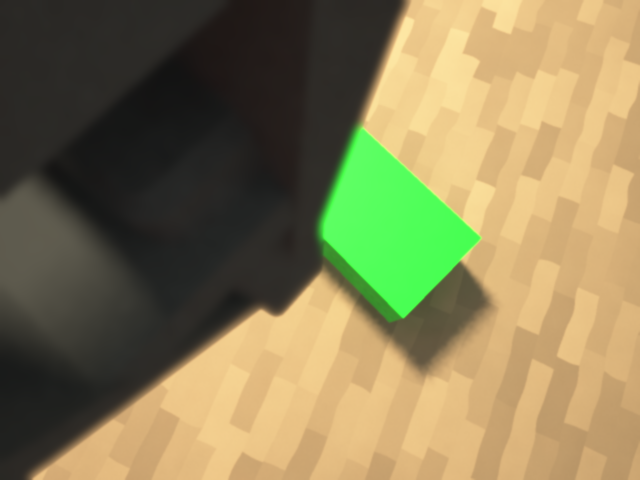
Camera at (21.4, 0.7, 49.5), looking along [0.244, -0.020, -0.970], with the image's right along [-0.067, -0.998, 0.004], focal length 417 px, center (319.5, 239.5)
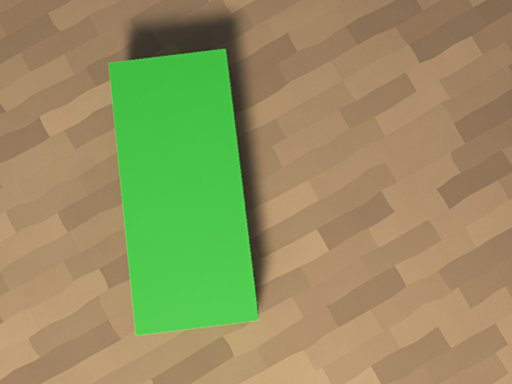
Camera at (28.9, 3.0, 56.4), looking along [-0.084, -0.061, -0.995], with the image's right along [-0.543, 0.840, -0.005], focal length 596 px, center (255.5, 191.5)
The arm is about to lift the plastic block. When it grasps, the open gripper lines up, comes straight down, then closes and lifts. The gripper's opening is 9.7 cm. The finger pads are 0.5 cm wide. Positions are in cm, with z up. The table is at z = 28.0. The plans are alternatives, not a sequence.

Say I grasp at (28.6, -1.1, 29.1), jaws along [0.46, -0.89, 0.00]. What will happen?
It's held firmly, and lifts cleanly.

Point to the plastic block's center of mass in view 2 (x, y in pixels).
(186, 193)

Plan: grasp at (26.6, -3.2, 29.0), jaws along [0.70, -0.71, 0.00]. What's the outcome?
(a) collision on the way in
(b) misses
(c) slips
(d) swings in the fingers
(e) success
e

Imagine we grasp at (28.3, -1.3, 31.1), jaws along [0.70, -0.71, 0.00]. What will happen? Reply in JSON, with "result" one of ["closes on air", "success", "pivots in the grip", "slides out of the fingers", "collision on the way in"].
{"result": "success"}

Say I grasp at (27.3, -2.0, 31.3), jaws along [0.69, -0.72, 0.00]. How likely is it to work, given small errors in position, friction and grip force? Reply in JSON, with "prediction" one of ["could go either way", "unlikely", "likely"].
{"prediction": "could go either way"}

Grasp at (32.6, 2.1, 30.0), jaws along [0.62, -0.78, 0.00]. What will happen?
It's held firmly, and lifts cleanly.

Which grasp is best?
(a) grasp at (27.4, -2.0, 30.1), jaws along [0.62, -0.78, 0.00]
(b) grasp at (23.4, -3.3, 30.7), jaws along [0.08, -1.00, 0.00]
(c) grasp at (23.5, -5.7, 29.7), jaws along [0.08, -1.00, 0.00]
(a)

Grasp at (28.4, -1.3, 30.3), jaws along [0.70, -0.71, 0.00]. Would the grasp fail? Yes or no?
No
